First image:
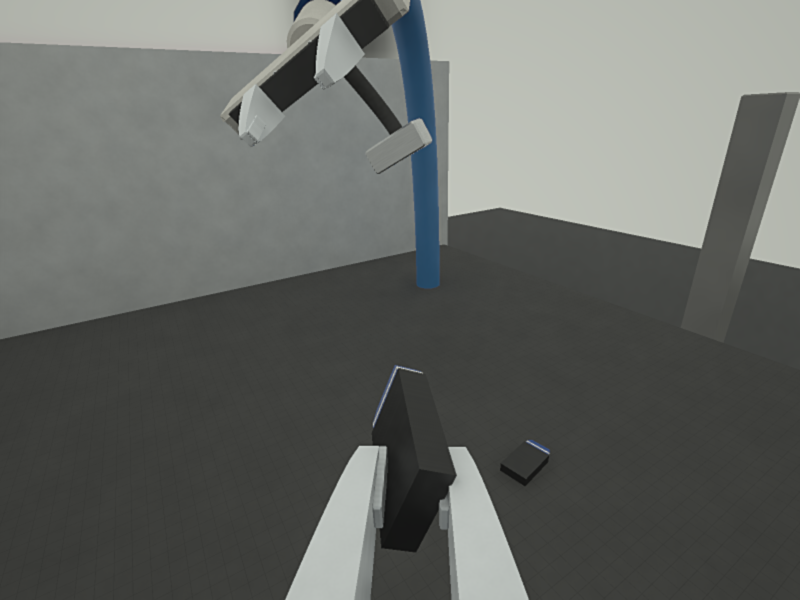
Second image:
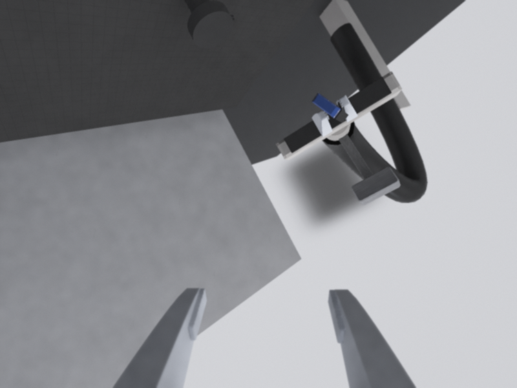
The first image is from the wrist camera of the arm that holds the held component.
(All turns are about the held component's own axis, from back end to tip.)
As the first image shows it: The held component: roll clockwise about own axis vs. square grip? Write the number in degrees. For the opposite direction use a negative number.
21.6
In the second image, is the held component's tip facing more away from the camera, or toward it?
toward
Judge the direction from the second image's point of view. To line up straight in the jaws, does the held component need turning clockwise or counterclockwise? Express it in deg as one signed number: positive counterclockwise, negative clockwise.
-21.6
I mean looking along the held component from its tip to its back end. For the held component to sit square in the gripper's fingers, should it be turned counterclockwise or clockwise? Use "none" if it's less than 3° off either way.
clockwise
